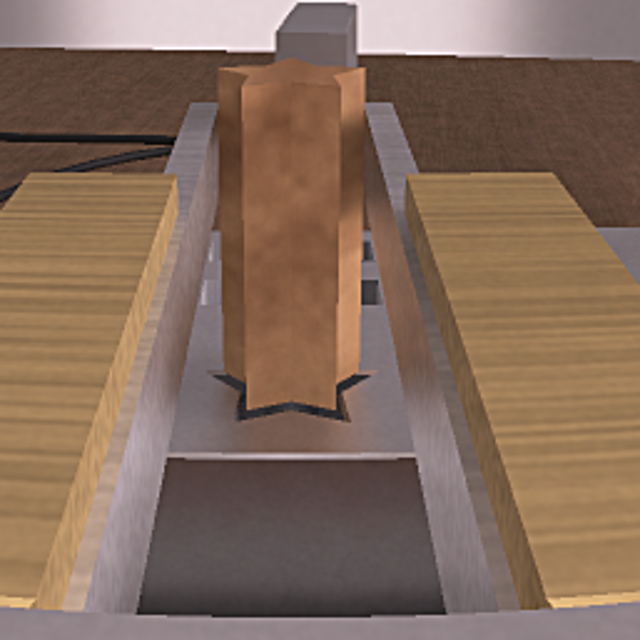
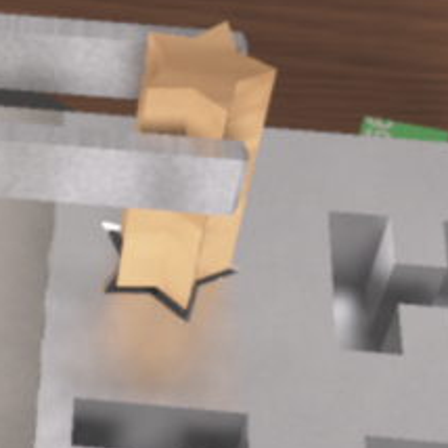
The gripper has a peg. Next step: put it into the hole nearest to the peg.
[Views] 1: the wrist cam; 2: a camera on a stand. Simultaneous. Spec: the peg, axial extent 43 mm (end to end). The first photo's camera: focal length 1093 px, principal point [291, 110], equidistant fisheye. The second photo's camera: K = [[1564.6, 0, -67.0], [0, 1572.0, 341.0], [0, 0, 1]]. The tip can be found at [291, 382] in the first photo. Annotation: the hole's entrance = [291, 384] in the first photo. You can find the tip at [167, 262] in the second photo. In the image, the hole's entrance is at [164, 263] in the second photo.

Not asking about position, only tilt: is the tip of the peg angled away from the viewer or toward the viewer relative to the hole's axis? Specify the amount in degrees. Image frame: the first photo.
0°

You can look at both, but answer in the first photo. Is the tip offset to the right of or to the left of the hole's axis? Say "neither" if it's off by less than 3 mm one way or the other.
neither
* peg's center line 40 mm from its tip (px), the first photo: [291, 94]
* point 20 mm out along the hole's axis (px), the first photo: [291, 247]
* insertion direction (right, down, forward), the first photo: [0.00, 0.97, 0.24]
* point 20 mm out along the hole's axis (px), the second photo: [180, 177]
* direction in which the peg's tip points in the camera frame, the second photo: [-0.01, 0.61, 0.79]
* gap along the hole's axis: 0 mm
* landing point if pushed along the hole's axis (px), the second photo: [167, 263]
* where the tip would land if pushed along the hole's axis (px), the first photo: [291, 383]
